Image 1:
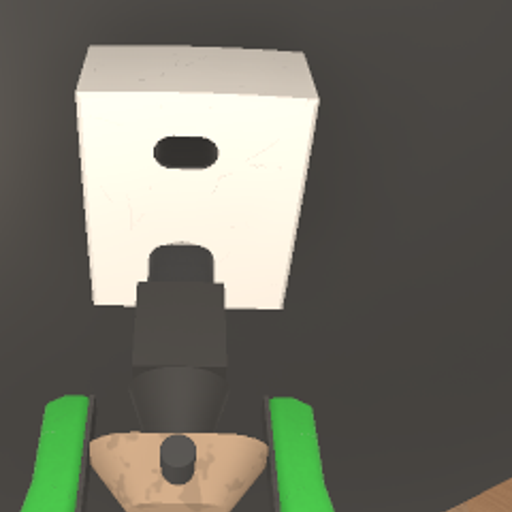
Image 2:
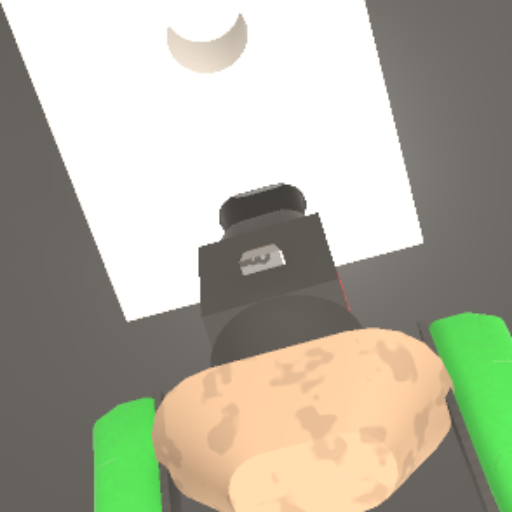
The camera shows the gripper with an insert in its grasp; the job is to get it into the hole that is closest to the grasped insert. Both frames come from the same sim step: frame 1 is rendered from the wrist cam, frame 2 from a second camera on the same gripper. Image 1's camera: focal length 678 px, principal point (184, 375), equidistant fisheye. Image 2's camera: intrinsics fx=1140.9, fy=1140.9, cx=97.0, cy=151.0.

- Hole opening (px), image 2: (262, 211)

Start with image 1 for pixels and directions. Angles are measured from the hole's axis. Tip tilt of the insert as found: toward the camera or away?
As found, the tip is tilted 7° toward the camera.

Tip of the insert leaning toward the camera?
Yes
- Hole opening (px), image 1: (185, 152)

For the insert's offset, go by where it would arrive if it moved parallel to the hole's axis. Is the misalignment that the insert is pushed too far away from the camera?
Yes
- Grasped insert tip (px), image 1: (181, 256)
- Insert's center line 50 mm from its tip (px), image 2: (306, 451)
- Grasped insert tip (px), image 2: (266, 238)
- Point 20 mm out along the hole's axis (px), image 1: (185, 206)

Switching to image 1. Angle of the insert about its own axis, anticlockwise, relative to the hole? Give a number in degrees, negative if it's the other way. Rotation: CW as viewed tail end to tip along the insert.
+1

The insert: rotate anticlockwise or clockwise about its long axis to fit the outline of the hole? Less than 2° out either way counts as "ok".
ok
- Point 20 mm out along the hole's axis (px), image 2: (276, 279)
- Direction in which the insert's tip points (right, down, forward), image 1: [0.01, -0.85, 0.53]
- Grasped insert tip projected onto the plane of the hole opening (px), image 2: (249, 159)
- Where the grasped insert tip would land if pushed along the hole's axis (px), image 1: (182, 188)
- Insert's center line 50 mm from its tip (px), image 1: (177, 484)
